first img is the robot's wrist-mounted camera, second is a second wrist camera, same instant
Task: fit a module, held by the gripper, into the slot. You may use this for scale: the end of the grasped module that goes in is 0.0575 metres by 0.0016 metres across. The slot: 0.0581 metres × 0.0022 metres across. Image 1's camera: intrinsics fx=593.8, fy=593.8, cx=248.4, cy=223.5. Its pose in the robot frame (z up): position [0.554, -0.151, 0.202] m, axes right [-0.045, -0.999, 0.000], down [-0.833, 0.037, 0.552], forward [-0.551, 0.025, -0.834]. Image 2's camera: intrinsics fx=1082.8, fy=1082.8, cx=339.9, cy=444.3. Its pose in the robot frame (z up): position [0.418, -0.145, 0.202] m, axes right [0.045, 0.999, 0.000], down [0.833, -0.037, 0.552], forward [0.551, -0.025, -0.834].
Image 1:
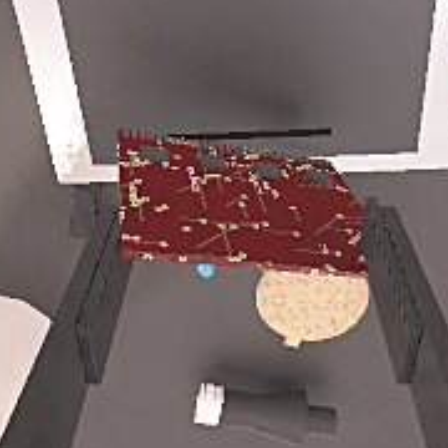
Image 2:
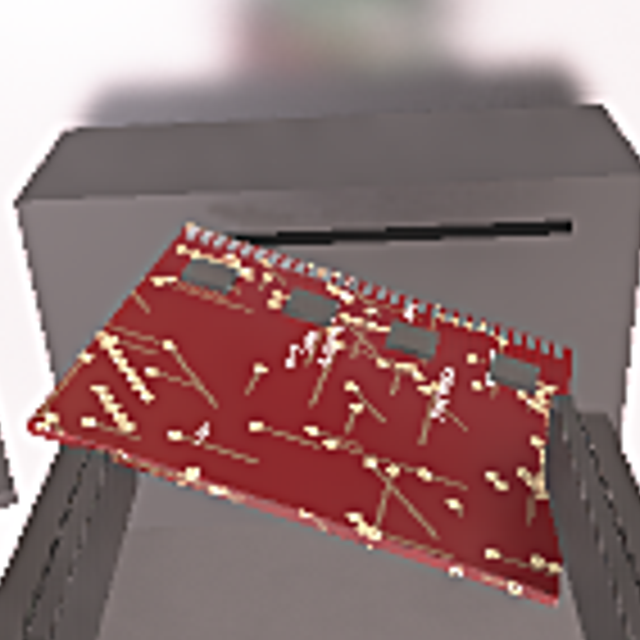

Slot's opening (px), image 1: x=228, y=136
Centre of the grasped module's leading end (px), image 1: x=228, y=147
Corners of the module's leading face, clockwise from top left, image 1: x=121, y=129, x=326, y=159, x=324, y=164, x=120, y=134
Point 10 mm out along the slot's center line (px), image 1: x=227, y=152
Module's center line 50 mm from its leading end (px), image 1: x=272, y=258
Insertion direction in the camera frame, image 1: [0.00, -0.55, 0.83]
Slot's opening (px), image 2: x=379, y=235
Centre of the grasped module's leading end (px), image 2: x=377, y=290
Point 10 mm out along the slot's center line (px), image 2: x=381, y=262
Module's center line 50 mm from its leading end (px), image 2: x=297, y=497
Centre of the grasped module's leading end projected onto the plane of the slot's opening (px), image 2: x=375, y=252
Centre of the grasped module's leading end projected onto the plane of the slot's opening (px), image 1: x=229, y=126
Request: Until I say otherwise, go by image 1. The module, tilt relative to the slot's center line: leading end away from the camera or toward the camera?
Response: Away
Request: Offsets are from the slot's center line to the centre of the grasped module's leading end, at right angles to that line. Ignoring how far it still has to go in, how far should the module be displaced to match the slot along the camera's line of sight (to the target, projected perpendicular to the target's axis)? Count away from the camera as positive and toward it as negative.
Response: +2.9 mm
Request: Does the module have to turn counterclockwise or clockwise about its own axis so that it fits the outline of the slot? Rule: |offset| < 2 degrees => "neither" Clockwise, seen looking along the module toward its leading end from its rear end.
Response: Counterclockwise
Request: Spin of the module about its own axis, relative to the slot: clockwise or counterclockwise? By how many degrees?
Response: Clockwise, 17 degrees
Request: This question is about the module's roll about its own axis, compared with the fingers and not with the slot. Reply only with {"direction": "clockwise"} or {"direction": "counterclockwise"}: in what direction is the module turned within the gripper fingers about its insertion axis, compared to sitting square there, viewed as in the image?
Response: {"direction": "clockwise"}
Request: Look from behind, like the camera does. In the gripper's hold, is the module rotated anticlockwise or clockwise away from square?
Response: It's rotated clockwise by 14 degrees.
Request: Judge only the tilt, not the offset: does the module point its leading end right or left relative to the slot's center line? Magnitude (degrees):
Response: Left, 11 degrees
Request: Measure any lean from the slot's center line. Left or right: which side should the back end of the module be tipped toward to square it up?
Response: Left
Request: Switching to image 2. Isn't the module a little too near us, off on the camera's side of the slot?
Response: No
